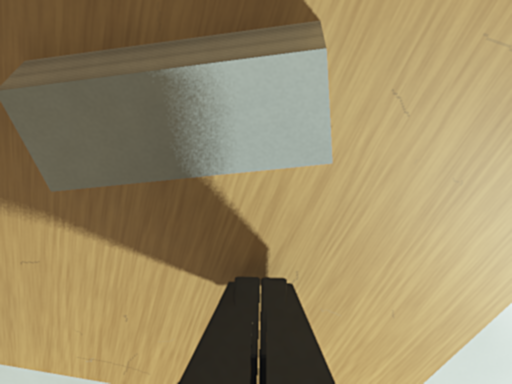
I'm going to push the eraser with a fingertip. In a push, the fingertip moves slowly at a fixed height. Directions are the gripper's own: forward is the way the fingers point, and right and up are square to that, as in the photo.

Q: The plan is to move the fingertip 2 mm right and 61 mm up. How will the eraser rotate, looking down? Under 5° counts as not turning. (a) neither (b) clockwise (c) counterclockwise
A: c

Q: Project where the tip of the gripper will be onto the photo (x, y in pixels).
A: [274, 90]

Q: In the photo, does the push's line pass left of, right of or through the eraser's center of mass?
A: Right of it
